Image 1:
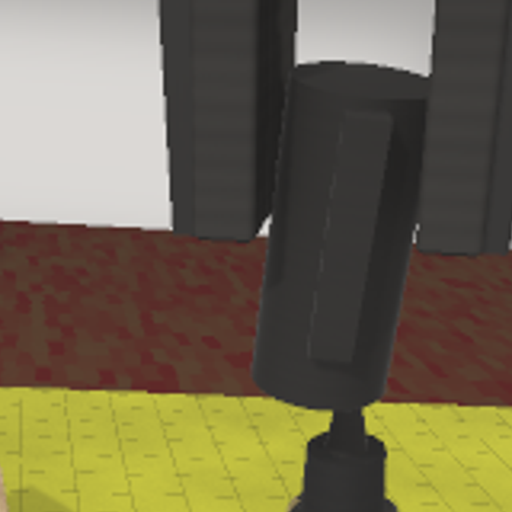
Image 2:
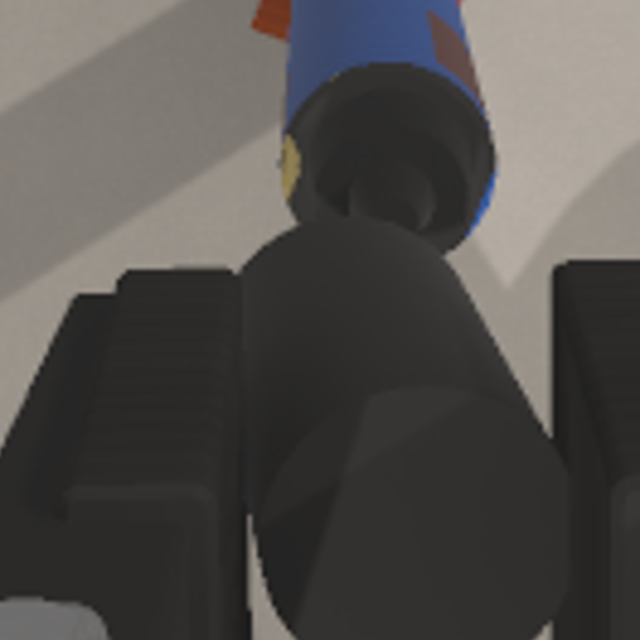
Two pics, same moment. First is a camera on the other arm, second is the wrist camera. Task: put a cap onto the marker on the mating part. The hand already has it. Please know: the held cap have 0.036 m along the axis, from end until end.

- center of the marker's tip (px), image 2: (393, 224)
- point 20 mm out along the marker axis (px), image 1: (357, 251)
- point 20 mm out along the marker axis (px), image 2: (400, 310)
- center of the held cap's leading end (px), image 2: (344, 341)
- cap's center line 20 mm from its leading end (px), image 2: (383, 442)
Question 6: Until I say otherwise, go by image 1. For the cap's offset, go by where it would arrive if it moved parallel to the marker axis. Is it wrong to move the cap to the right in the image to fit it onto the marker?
No
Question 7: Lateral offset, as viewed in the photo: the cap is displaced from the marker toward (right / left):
Left
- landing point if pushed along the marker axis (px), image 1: (315, 422)
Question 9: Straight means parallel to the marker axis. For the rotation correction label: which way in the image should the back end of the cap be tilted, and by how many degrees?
Left, 6°
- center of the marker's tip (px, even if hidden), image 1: (348, 404)
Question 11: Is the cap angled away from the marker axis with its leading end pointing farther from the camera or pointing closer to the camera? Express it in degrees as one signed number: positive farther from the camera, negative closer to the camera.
1
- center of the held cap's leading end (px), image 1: (317, 381)
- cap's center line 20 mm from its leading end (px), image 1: (342, 221)
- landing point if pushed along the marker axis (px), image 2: (344, 316)
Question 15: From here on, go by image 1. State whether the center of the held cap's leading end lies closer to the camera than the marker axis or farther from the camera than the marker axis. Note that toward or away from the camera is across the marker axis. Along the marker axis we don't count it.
closer
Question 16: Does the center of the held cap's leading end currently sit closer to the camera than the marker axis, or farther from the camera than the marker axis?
closer
